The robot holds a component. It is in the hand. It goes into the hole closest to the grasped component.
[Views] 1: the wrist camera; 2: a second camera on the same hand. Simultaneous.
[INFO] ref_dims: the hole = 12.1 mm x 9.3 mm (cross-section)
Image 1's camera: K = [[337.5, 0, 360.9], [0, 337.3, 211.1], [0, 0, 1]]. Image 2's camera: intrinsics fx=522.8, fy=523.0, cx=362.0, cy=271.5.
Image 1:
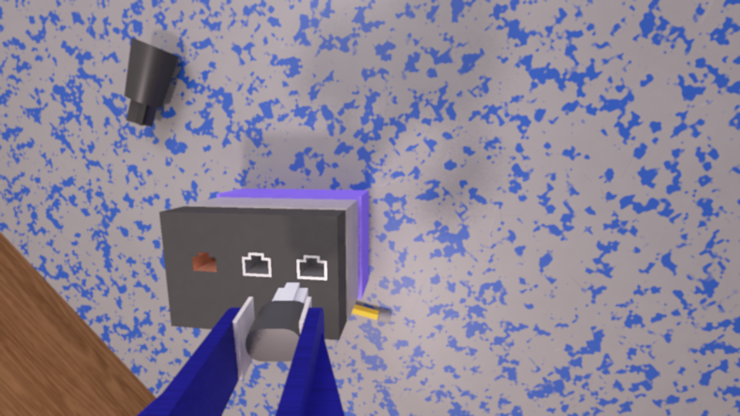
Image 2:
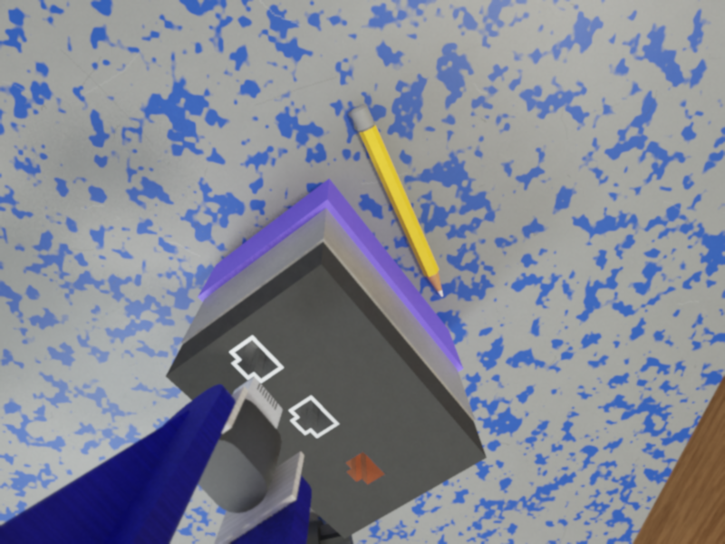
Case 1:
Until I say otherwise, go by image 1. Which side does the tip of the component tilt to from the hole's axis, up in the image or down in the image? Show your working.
Tip at (293, 295)
30 mm back along its center line: (275, 340)
If it were straight, that would be at (260, 333)
The difference has a component of 6.2 px down in the image
At about 2.91 px/mm, that's 6.2 / 2.91 = 2.1 mm
Its back end leans asin(2.1 / 30) = 4° that way, so its tip points up in the image
Answer: Up
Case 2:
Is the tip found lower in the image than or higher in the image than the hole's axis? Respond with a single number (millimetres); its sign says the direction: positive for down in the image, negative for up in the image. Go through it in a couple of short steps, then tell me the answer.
Tip at (293, 295), hole at (311, 269)
Gap along the axis ≈ 20.5 mm
Pushed straight in, it lands at (309, 277)
Its miss has a component of 7.4 px down in the image
Scale that way ≈ 2.07 px/mm
Offset = 7.4 / 2.07 = 3.6 mm
Answer: 3.6
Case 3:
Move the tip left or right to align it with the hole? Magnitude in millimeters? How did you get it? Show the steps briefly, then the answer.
Tip at (293, 295), hole at (311, 269)
Gap along the axis ≈ 20.5 mm
Pushed straight in, it lands at (309, 277)
Its miss has a component of 2.7 px left
Scale that way ≈ 2.09 px/mm
Offset = 2.7 / 2.09 = 1.3 mm
Answer: Right, 1.3 mm
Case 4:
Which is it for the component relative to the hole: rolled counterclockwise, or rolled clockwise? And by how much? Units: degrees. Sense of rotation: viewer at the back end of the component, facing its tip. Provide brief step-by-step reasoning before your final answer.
Across its tip, its midline runs from (279, 295) to (308, 295)
Matched to the hole, that would run from (279, 295) to (308, 295)
So it's rolled about 0°
Answer: 0 degrees
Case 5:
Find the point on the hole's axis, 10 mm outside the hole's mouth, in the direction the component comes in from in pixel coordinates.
(304, 277)
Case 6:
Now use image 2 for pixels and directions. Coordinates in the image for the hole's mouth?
(256, 359)
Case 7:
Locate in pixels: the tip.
(258, 399)
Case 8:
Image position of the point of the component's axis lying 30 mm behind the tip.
(230, 469)
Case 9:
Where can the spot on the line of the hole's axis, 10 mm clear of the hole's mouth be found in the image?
(251, 379)
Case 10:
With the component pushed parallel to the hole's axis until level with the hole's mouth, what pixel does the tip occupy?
(268, 356)
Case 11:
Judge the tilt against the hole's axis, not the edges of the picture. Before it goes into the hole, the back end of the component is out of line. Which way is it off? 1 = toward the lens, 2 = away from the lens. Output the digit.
1
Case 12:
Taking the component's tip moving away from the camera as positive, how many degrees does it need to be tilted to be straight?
-9°
